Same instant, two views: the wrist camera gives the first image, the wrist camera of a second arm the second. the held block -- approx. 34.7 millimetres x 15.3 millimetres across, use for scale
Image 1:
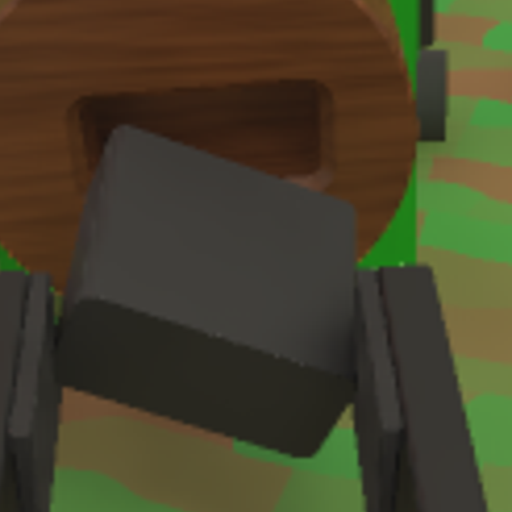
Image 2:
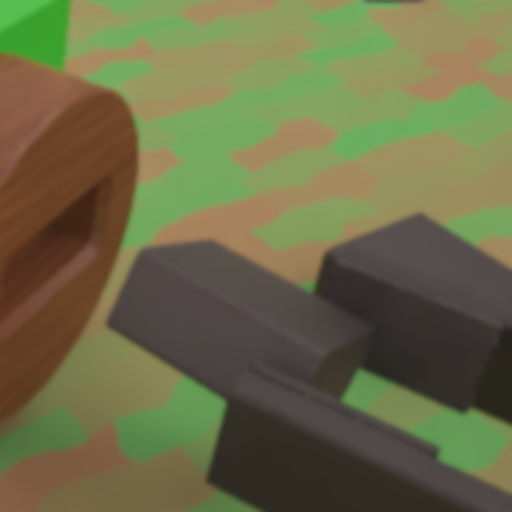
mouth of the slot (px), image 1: (202, 146)
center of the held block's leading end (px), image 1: (220, 206)
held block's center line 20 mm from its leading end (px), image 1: (209, 305)
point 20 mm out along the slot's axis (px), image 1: (203, 223)
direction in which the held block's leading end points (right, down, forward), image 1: [0.06, -0.67, 0.74]
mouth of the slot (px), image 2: (57, 255)
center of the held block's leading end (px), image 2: (162, 280)
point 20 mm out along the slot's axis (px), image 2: (152, 298)
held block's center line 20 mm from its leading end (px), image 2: (261, 338)
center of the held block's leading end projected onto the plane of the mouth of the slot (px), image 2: (65, 237)
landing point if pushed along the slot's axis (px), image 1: (217, 128)
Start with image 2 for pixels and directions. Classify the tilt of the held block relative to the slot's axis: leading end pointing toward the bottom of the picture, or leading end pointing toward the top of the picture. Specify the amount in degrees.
up, 6 degrees
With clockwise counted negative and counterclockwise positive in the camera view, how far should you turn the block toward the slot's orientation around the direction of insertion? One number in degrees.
+25°
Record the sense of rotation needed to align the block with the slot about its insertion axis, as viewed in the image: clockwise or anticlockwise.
anticlockwise
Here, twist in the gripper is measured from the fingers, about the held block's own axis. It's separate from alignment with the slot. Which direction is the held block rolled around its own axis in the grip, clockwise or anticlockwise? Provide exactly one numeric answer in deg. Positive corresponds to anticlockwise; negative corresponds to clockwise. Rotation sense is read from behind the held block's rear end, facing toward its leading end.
-21
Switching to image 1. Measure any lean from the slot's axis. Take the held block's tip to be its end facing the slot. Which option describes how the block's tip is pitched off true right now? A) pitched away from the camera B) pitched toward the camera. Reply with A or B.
B
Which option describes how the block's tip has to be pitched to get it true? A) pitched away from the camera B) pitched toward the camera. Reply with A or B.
A
